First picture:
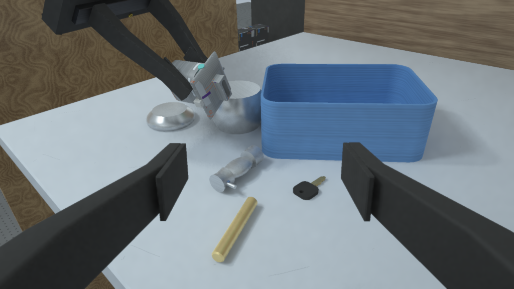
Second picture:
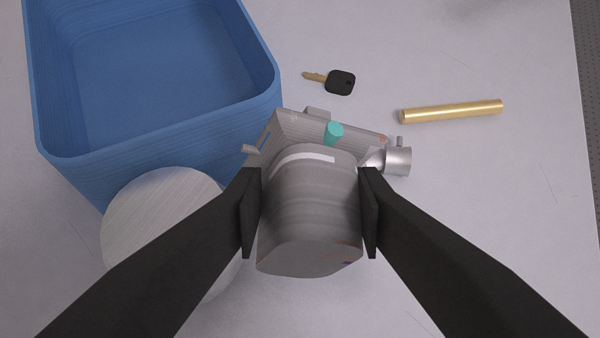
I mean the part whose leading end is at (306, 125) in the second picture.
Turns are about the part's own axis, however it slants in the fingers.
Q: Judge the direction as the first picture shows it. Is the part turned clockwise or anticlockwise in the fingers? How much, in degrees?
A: 23.8° anticlockwise

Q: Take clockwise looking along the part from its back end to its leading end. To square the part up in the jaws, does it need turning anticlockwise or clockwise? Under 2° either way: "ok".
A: Anticlockwise

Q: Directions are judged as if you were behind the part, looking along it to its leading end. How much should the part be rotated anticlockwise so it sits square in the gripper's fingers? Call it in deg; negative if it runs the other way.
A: 23.8

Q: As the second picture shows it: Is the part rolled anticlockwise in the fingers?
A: No
